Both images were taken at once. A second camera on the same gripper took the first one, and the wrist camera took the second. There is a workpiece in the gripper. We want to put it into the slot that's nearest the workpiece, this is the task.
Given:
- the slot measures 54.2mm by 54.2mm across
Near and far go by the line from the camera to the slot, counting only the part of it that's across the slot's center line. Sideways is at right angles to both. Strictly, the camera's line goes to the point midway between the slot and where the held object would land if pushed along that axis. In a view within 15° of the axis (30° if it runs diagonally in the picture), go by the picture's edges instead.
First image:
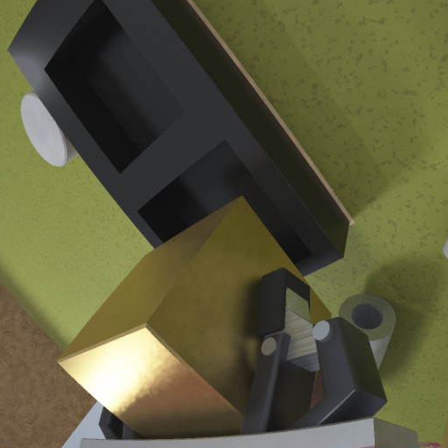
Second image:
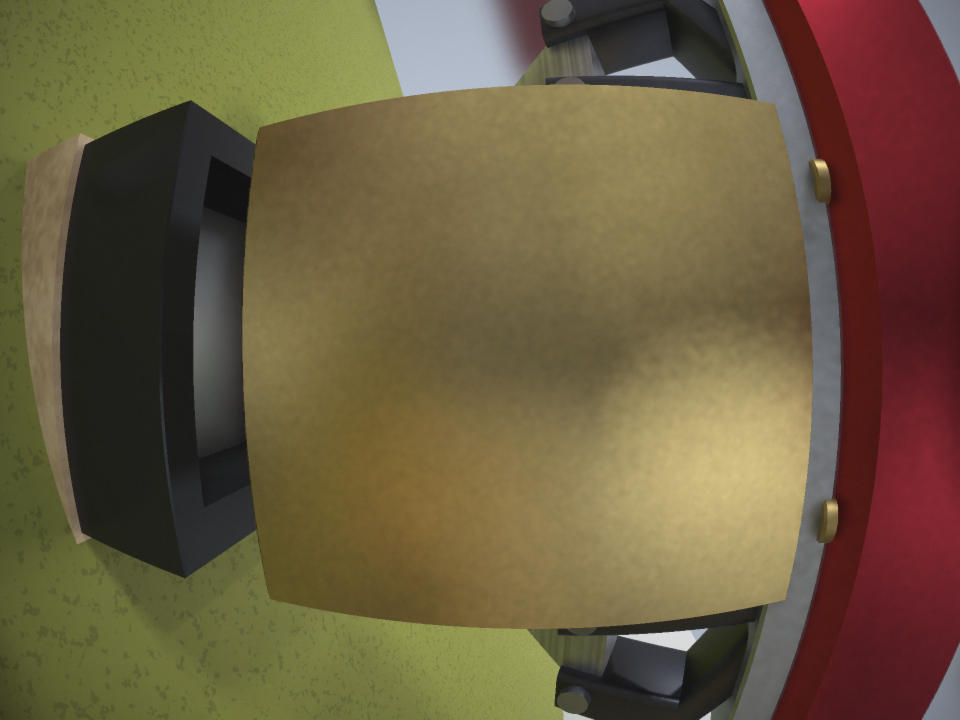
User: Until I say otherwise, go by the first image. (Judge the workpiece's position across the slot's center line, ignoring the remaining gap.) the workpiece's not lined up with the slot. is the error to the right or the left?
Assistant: to the right
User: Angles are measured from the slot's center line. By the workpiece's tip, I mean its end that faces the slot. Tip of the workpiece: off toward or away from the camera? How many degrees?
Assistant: Toward, 3°
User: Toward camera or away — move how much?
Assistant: 1.2 mm toward the camera.
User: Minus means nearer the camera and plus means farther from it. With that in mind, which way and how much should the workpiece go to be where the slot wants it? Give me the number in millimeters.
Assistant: -1.2 mm
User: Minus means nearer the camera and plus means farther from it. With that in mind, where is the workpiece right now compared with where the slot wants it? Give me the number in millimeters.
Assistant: +1.2 mm
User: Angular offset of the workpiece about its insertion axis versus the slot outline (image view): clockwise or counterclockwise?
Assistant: clockwise
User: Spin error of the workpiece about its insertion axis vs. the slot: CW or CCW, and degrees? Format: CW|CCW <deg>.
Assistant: CW 2
